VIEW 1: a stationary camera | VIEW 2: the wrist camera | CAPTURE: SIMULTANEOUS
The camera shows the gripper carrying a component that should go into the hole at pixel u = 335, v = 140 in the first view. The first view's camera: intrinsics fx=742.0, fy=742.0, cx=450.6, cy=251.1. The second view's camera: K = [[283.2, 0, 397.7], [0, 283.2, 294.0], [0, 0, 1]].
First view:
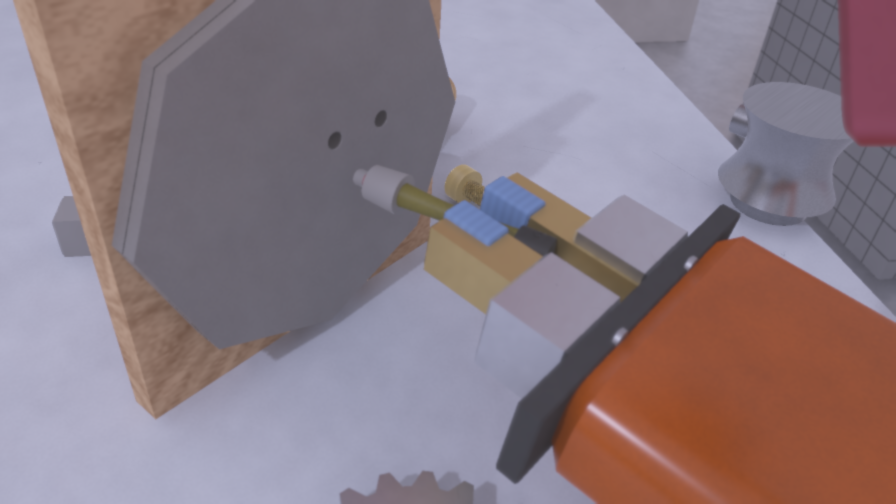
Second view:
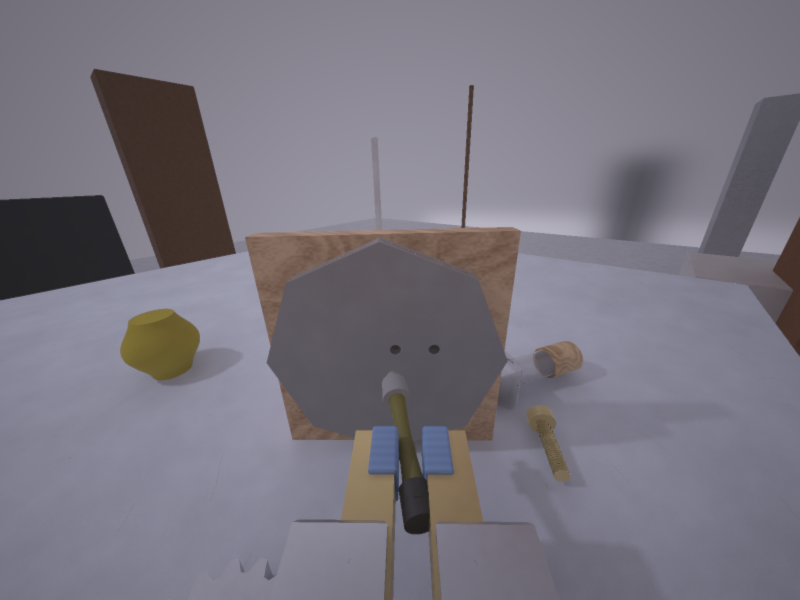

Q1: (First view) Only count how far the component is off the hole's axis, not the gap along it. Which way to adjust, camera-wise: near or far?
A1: Near.

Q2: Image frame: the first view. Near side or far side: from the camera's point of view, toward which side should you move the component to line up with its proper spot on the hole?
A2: Near side

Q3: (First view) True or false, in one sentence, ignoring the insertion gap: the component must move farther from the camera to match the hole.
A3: False, it must not move farther from the camera.

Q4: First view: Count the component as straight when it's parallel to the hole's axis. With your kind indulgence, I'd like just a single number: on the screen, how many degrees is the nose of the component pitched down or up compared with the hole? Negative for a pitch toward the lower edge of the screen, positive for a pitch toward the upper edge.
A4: -5°

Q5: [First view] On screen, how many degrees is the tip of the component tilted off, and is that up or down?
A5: 5°, down

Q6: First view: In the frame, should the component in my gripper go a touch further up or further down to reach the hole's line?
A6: up

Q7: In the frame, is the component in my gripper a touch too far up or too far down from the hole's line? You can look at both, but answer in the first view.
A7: down

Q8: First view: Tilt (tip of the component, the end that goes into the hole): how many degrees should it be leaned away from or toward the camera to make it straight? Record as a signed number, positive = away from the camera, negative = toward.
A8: 9°
